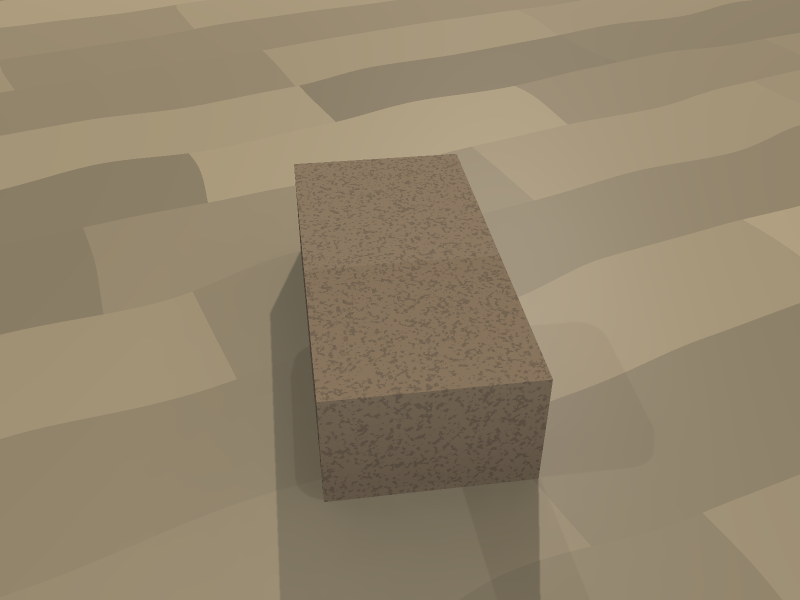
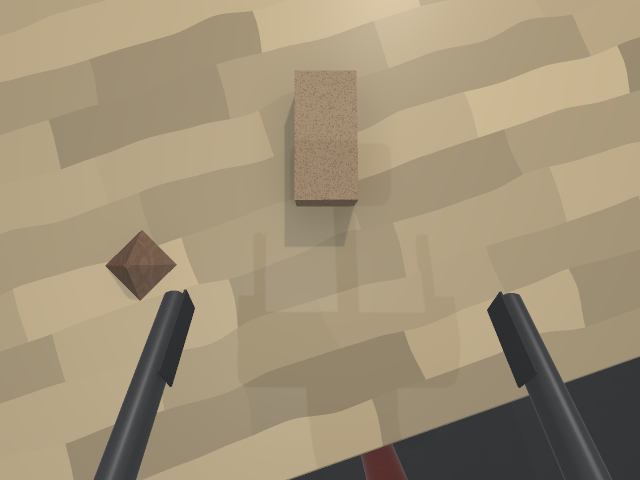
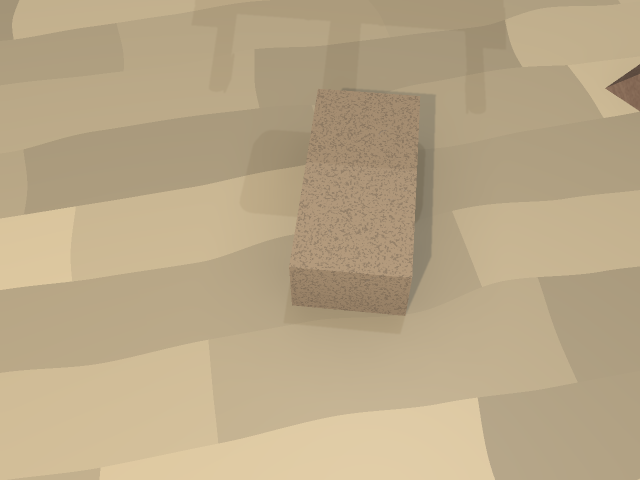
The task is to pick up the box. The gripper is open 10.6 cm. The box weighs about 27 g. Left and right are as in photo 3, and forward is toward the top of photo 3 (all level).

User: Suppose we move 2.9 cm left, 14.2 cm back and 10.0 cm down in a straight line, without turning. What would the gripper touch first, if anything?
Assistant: Nothing
